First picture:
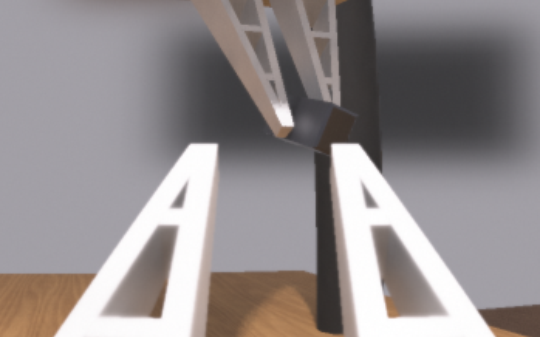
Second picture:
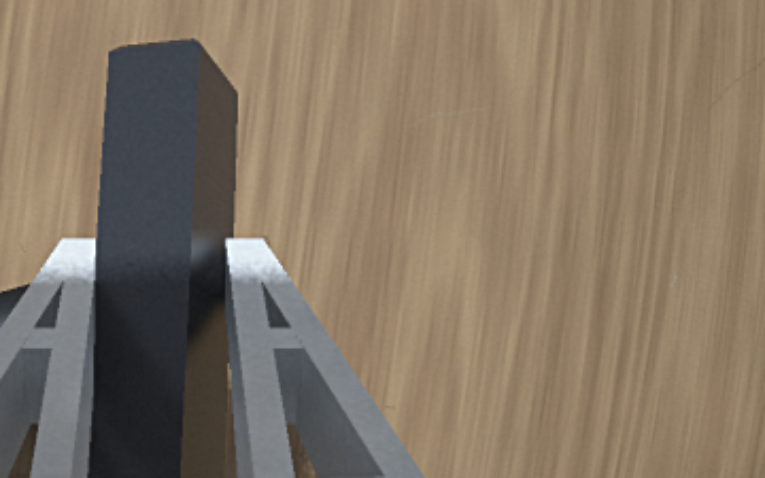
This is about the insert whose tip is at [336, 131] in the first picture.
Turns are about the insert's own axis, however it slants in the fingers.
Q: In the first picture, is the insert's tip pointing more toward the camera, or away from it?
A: toward
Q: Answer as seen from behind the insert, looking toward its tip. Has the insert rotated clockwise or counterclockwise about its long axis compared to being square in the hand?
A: counterclockwise
